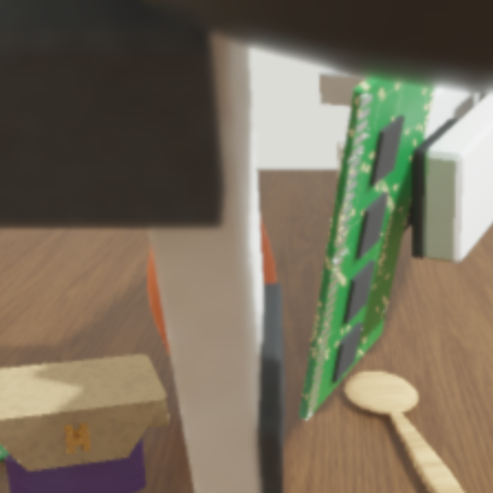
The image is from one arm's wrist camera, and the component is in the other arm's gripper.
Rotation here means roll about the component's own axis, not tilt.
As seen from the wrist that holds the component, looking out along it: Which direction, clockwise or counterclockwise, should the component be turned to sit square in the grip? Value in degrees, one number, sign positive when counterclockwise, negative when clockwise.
-13
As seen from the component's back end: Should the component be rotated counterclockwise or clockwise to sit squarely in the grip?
Clockwise
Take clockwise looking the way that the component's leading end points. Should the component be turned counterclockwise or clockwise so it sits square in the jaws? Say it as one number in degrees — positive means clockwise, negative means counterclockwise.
13
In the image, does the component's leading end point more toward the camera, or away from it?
Toward
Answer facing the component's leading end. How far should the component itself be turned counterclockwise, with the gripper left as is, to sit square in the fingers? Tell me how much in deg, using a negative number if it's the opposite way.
13
